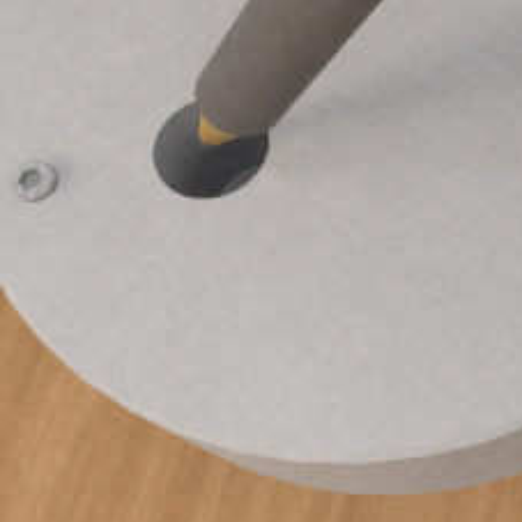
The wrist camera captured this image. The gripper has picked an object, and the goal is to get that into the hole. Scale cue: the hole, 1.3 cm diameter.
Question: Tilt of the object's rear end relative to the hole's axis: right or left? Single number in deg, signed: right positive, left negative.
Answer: 30.1

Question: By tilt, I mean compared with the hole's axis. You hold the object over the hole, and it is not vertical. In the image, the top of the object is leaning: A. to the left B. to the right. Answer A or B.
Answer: B

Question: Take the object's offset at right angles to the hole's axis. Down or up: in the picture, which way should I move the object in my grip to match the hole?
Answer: up

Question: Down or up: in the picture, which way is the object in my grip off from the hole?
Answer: down

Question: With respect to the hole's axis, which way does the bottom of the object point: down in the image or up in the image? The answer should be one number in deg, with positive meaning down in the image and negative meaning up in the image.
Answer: -1.5
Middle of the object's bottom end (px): (203, 146)
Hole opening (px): (211, 146)
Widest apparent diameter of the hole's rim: 120 px
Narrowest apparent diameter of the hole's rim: 98 px
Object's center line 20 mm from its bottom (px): (245, 89)
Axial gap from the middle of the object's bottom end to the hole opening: 2 mm
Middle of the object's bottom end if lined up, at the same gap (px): (204, 139)
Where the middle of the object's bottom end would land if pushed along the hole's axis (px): (210, 153)
